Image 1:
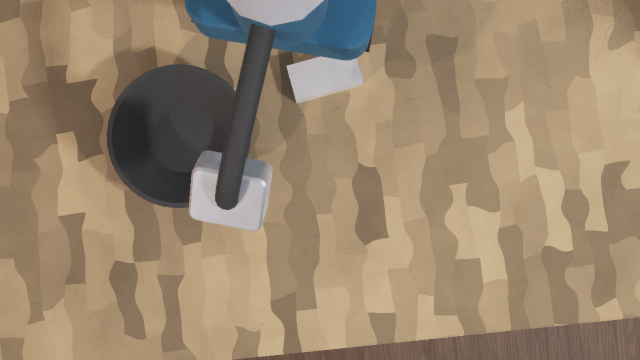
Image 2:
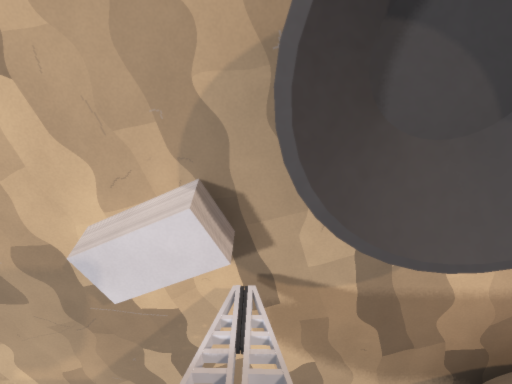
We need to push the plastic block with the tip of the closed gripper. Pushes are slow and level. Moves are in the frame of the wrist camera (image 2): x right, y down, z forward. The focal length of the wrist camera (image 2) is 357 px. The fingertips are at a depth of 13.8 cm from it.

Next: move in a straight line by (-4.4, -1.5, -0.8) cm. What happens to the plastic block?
It slides, and turns clockwise by about 30° (seen from above).

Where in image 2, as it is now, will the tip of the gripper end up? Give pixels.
(124, 254)

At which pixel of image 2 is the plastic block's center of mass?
(155, 244)

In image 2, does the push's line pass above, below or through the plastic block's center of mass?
Below it
